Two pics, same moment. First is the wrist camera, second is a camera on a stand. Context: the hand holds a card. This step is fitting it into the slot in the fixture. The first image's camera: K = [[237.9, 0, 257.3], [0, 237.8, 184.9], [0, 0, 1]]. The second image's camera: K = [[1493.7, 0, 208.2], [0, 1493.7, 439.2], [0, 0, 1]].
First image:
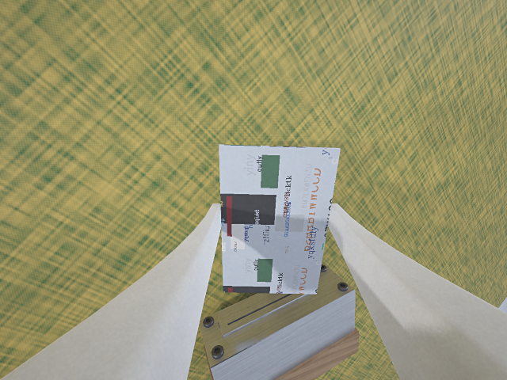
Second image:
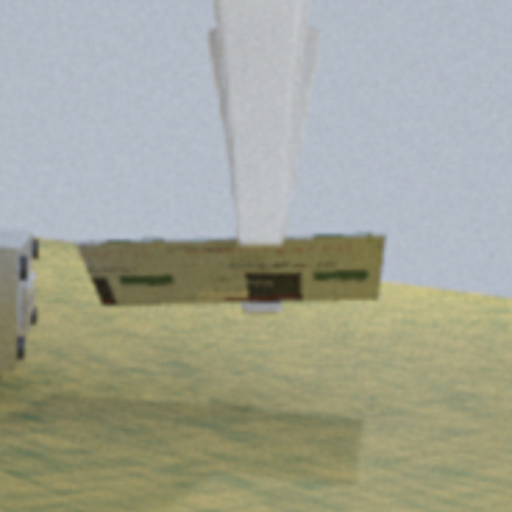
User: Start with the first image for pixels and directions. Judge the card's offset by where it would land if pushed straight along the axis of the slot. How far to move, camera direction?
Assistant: 7 mm away from the camera.

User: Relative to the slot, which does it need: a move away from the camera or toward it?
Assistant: away

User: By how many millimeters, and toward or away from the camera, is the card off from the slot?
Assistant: 7 mm toward the camera.

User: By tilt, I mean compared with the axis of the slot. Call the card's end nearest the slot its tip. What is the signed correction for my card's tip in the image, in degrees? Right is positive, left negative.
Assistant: 9°

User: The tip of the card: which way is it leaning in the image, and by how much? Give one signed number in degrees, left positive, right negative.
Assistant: 9°

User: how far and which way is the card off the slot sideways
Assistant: 2 mm right

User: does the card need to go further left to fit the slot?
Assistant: yes

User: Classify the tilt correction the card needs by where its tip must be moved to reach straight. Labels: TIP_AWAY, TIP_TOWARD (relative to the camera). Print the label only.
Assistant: TIP_TOWARD

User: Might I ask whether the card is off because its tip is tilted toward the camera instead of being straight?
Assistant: No

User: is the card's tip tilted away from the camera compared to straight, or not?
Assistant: yes

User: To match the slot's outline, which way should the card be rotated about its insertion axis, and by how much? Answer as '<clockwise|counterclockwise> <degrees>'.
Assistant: counterclockwise 24
